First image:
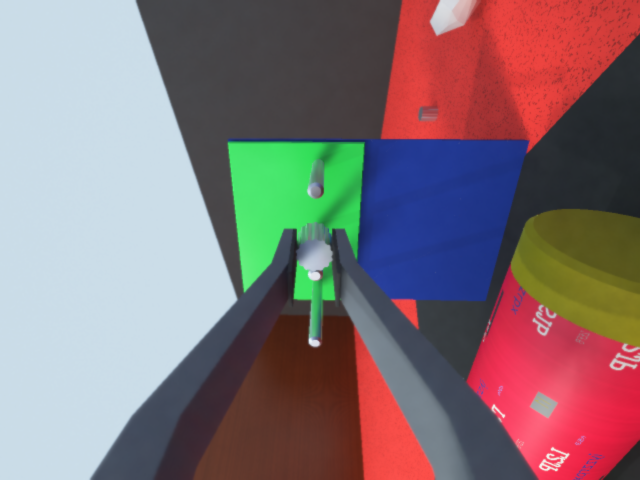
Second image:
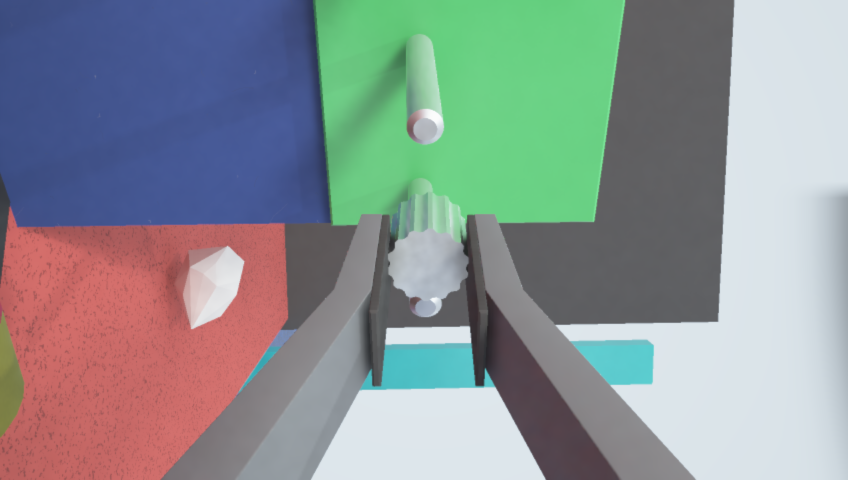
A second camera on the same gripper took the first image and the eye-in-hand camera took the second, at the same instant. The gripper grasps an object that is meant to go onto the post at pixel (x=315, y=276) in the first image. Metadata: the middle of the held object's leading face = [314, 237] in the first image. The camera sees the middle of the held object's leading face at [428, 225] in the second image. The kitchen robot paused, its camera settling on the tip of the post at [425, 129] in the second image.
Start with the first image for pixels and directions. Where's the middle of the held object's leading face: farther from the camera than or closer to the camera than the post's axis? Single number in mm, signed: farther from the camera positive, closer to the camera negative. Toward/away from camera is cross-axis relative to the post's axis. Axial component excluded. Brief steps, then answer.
The first image: leading end at [314, 237], post at [315, 276]
The second image: leading end at [428, 225], post at [425, 129]
Let g be the gap along the axis, d the offset away from the first image's camera, and s the offset to the right in the first image
s ≈ -1.6 mm
In the first image it looks -17.7 mm out along the axis: 0.51 g + 0.86 d + 0.01 s = -17.7
In the second image it looks 19.8 mm out along the axis: 0.36 g - 0.93 d - 0.11 s = 19.8
Solving: g = 0.5 mm, d = -20.9 mm
Answer: -20.9

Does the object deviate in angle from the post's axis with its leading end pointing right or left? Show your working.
Leading end at [314, 237]
10 mm back along its center line: [314, 247]
If it were straight, that would be at [313, 246]
The difference has a component of 0.8 px right
At about 2.32 px/mm, that's 0.8 / 2.32 = 0.3 mm
Its back end leans asin(0.3 / 10) = 2° that way, so its leading end points left
Answer: Left

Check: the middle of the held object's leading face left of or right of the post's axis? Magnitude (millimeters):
Left, 1.6 mm

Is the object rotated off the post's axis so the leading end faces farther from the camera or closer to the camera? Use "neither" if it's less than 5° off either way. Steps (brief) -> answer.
If it were straight, the object would be seen about 24° from end-on
It's seen about 27° from end-on
Its back end leans 27 - 24 = 3° farther from the camera, so its leading end points closer to the camera
Answer: neither

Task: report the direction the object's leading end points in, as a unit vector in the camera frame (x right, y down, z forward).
[0.00, -0.45, 0.89]

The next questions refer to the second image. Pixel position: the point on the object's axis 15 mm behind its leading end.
[428, 261]

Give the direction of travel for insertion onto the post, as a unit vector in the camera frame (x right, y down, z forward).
[-0.03, -0.50, 0.87]

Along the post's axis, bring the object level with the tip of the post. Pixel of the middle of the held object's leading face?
[427, 224]

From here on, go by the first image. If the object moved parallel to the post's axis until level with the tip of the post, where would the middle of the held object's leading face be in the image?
[314, 236]
